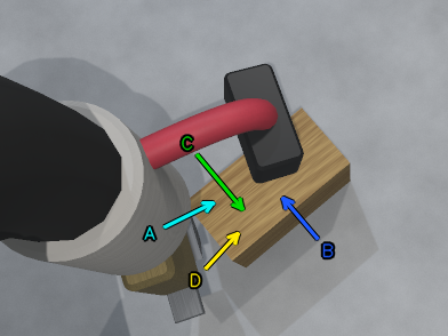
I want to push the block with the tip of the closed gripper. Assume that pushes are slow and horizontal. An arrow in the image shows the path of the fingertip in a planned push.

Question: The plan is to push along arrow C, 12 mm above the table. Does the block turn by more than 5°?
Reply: Yes.
